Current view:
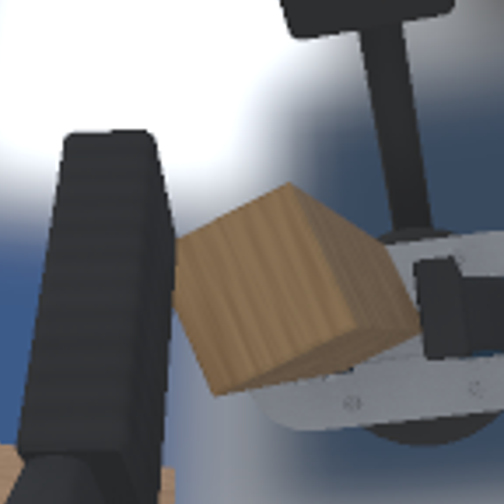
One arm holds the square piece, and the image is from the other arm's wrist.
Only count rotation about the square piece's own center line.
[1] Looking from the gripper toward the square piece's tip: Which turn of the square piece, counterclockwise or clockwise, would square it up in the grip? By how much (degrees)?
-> 19° counterclockwise

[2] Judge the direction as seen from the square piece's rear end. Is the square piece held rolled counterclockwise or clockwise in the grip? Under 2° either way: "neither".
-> clockwise
